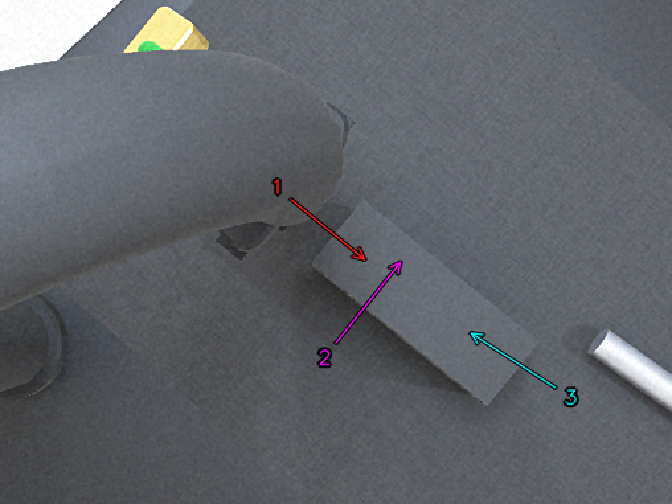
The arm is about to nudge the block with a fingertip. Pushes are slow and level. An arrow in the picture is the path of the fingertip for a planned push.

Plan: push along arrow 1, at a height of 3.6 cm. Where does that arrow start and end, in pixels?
From [291, 199] to [364, 259]

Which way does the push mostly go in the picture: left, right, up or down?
right

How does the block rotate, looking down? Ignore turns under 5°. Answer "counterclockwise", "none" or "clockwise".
none
